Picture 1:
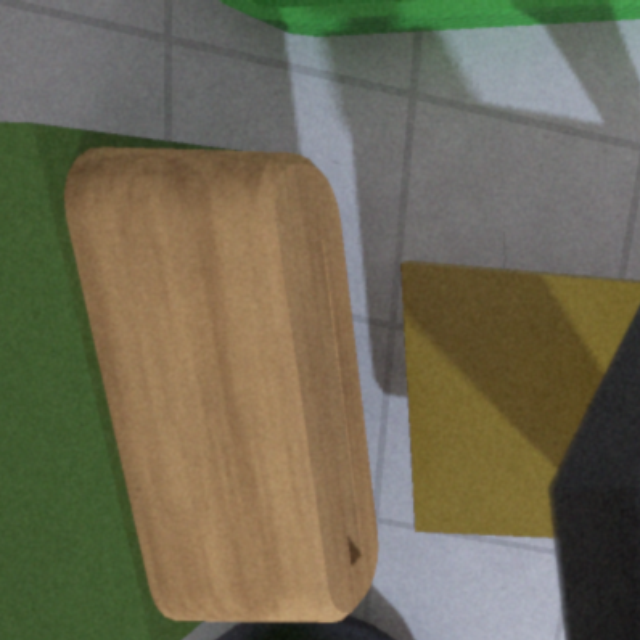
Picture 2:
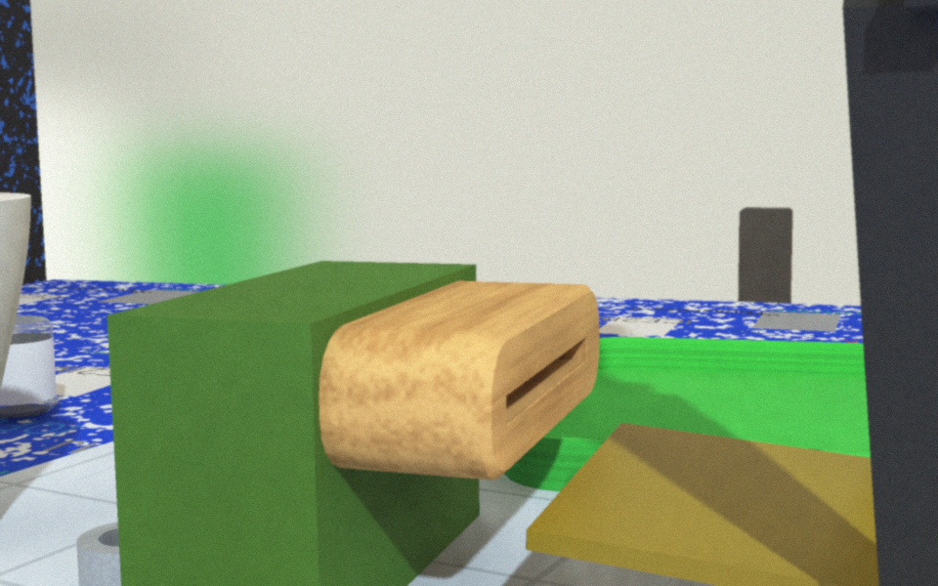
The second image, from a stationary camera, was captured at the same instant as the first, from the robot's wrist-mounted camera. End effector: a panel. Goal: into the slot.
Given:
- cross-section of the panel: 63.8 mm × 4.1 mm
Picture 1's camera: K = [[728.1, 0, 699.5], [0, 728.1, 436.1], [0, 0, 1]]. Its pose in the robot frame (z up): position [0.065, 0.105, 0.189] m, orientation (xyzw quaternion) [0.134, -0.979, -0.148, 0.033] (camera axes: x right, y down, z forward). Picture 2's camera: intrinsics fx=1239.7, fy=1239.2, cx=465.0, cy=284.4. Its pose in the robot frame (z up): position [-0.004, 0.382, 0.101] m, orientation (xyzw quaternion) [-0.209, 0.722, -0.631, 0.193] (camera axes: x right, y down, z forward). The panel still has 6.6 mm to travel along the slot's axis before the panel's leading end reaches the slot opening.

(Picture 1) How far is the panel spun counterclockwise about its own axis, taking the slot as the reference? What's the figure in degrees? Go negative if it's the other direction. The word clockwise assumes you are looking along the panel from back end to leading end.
5
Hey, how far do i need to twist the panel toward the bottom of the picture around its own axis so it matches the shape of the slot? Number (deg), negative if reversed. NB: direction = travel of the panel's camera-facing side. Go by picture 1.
-5
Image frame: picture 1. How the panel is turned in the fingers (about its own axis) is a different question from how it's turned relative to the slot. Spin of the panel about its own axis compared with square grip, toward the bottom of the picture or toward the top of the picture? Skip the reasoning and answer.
up
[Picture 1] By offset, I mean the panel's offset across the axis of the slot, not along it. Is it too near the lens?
No
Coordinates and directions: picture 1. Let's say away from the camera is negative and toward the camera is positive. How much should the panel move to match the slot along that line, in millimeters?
+20.7 mm
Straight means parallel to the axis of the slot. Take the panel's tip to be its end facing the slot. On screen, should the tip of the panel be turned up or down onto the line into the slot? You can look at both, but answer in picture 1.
down
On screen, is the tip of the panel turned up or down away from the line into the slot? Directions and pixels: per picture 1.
up
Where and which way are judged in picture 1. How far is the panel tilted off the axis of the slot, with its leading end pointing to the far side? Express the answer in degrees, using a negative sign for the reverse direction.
-4
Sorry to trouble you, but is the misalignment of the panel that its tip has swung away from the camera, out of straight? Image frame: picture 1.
No
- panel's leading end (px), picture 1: (410,404)
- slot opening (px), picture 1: (338,411)
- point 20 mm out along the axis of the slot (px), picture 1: (440,412)
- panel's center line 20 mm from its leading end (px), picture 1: (500,410)
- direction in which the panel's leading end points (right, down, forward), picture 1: [-0.99, -0.06, -0.11]
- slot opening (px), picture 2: (551,376)
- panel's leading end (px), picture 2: (578,479)
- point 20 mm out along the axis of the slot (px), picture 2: (647,381)
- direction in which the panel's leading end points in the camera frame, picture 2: [-0.92, -0.10, 0.37]
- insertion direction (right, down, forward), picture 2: [-0.95, -0.03, 0.32]
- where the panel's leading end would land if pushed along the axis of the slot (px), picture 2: (547,476)
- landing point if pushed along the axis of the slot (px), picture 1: (380,403)
